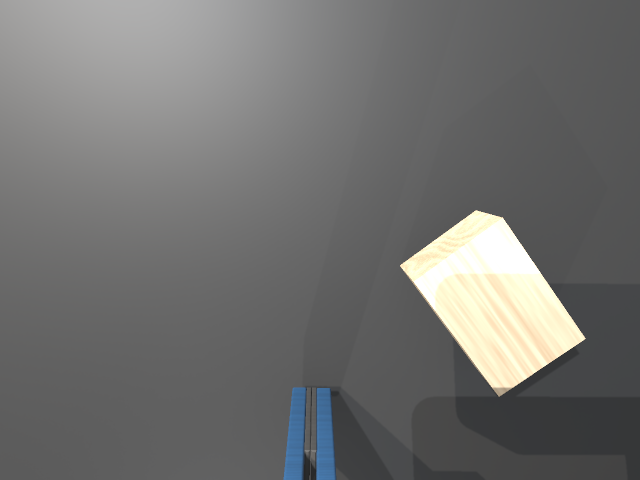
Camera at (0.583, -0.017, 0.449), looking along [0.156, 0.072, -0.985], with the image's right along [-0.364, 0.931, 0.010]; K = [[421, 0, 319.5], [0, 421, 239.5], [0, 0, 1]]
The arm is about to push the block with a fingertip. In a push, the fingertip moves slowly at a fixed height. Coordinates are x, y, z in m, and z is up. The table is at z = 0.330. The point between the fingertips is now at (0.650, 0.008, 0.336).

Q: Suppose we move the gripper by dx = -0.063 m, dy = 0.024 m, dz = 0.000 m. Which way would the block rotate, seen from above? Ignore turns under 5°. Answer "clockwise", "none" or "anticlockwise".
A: clockwise
